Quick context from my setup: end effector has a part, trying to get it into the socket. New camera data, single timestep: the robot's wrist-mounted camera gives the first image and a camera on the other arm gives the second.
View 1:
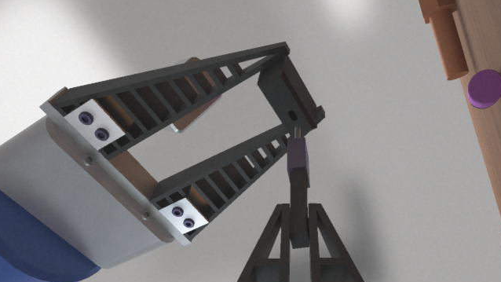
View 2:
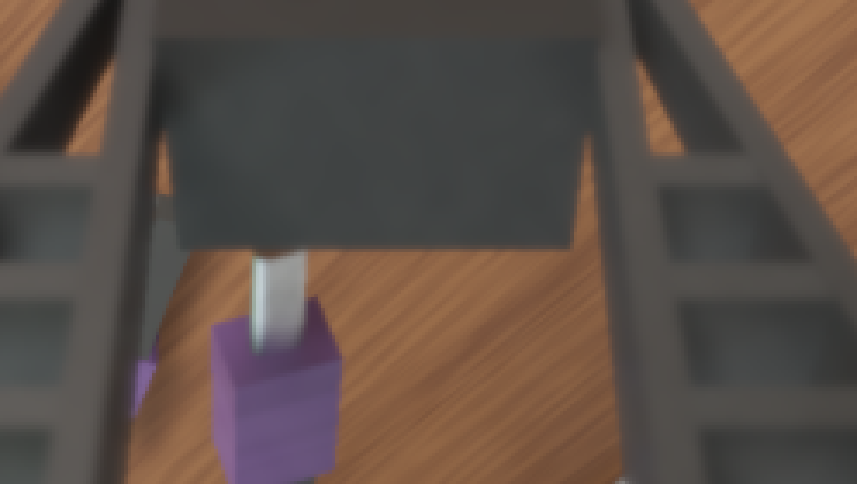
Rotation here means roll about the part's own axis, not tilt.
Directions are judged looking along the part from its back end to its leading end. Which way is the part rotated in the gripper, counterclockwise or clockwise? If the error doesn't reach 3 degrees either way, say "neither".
counterclockwise
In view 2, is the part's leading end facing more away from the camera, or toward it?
toward
